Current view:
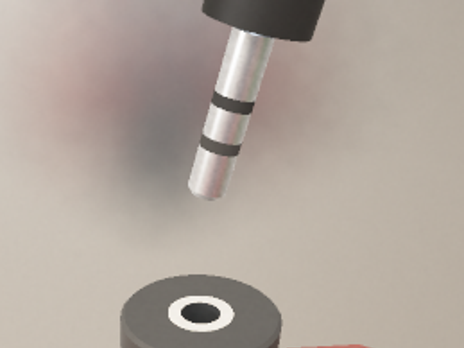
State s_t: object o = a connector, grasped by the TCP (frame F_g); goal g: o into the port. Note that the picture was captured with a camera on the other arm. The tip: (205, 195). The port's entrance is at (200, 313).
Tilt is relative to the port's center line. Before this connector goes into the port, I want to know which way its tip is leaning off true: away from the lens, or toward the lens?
Toward the lens
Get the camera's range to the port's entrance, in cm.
7.3 cm
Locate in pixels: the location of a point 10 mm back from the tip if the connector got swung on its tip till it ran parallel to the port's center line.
(213, 76)
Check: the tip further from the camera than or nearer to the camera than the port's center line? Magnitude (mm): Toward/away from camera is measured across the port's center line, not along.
2.3 mm further
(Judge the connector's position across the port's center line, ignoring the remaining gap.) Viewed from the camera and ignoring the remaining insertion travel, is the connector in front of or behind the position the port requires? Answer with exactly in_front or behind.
behind
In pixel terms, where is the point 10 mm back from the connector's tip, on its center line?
(240, 77)
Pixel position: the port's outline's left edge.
(180, 312)
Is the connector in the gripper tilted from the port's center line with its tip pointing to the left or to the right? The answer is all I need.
left
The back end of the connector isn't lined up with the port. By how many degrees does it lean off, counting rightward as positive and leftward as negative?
+13°
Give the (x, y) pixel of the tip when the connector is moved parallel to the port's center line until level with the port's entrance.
(197, 300)
